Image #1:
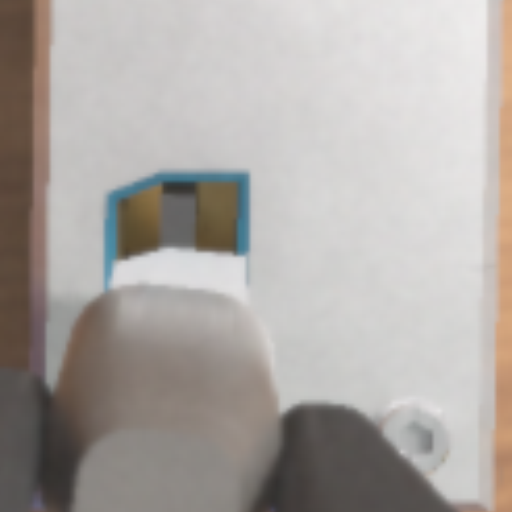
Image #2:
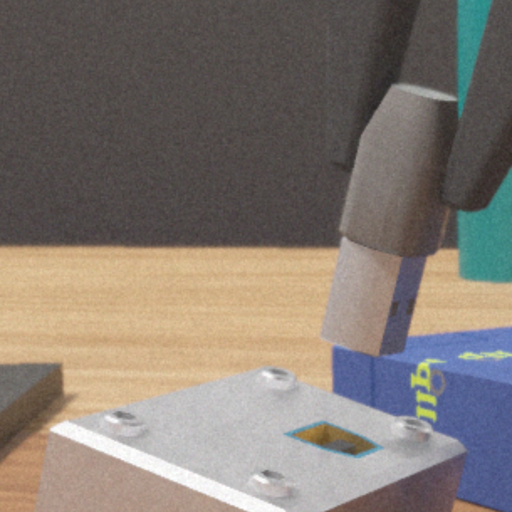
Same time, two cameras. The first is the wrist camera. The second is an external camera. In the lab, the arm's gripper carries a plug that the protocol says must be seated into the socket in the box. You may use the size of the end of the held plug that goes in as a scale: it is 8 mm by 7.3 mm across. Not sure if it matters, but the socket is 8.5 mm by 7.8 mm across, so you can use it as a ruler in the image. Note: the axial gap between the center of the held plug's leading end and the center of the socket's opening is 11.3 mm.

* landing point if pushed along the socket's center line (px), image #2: (341, 438)
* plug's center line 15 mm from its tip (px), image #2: (394, 217)
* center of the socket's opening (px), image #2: (337, 440)
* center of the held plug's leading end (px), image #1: (173, 316)
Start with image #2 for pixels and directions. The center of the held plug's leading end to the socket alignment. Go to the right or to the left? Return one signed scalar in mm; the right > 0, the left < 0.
0
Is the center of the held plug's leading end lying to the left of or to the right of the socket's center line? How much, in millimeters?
0 mm
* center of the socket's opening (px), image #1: (176, 247)
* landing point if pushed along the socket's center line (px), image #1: (178, 269)
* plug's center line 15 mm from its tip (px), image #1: (165, 399)
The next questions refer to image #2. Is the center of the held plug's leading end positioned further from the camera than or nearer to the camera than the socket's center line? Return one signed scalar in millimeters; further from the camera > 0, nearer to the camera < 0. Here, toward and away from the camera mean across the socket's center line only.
1
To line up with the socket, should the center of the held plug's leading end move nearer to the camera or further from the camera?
nearer
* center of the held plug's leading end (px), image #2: (364, 345)
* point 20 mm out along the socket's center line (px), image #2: (377, 273)
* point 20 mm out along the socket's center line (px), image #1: (167, 334)
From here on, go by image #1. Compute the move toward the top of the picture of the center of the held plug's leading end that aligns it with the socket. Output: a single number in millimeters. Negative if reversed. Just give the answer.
1
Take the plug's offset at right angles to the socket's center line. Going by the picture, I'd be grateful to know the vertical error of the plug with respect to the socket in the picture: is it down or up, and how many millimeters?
Down, 1 mm
